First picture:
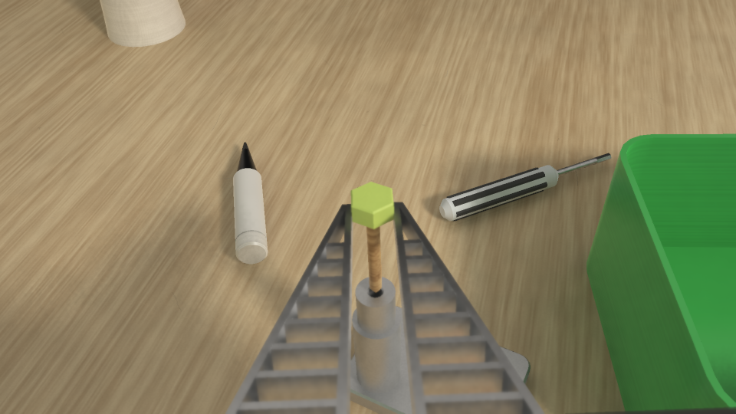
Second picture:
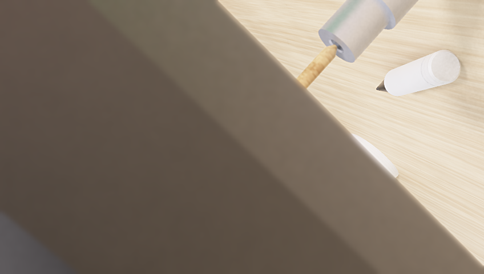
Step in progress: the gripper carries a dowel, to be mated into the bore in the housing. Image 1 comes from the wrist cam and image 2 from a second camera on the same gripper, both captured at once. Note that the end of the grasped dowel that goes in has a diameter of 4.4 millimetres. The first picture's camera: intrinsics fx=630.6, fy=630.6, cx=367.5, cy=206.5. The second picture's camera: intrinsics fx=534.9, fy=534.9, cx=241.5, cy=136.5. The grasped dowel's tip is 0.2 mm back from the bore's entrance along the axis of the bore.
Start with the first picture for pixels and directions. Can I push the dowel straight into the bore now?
Yes. It's lined up and straight, so slide it straight in.
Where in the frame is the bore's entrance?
(375, 291)
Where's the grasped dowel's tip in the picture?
(375, 290)
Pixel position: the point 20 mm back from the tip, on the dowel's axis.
(374, 252)
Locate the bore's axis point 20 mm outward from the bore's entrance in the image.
(373, 253)
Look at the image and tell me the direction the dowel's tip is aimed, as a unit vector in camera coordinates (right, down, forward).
[0.03, 0.73, 0.69]
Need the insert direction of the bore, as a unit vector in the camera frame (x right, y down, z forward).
[0.03, 0.73, 0.68]
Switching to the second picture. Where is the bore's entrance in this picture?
(336, 46)
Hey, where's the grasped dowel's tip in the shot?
(335, 46)
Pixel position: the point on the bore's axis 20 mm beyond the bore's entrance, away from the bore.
(292, 94)
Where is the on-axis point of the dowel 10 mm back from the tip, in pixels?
(313, 70)
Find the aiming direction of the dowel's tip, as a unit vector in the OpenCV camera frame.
[0.67, -0.74, 0.08]
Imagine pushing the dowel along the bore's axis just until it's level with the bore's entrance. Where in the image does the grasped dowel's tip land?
(335, 45)
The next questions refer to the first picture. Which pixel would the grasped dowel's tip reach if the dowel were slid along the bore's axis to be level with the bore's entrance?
(375, 291)
